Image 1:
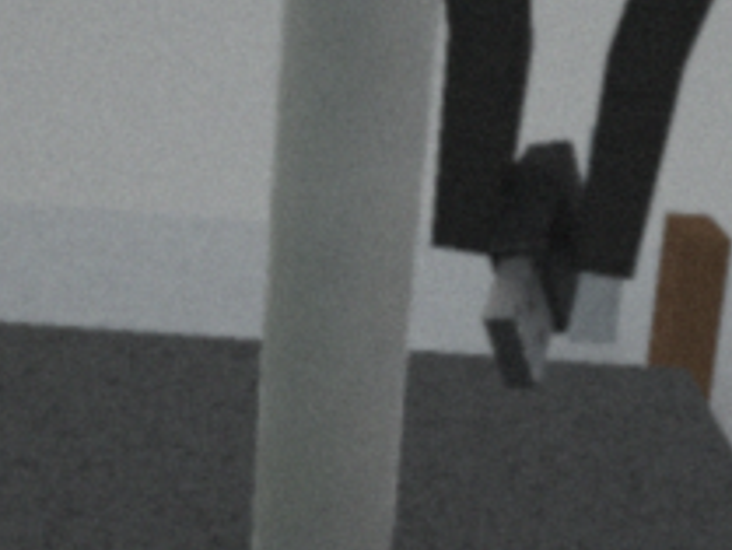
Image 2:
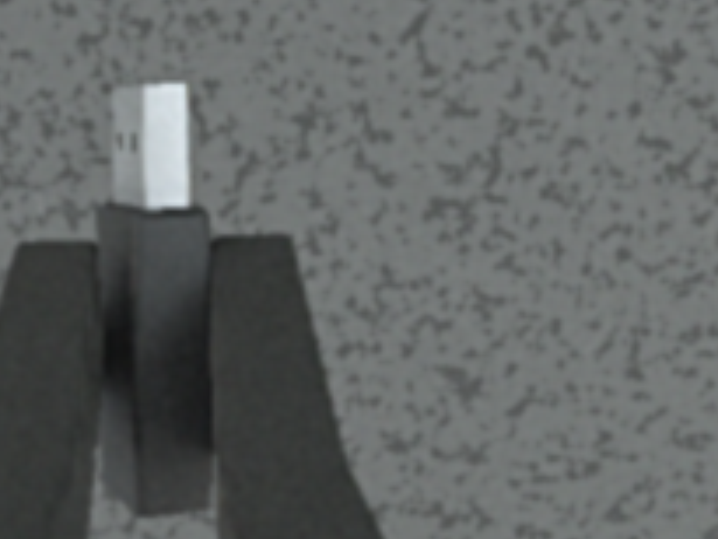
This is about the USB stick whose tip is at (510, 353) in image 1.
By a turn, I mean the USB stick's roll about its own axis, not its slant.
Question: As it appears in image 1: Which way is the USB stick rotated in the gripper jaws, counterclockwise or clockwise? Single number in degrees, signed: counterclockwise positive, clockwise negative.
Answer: 18
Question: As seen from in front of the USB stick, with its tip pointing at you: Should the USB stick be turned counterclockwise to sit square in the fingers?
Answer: No
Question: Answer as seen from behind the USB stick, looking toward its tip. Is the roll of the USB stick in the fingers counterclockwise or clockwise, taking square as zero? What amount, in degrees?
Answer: 18° clockwise
